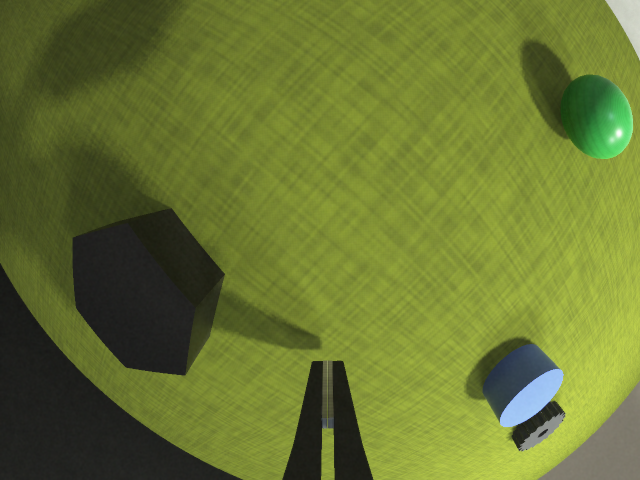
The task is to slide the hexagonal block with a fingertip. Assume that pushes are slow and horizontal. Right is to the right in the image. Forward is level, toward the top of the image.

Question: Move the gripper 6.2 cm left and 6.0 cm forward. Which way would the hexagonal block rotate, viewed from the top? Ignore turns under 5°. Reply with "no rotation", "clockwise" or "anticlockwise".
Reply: anticlockwise
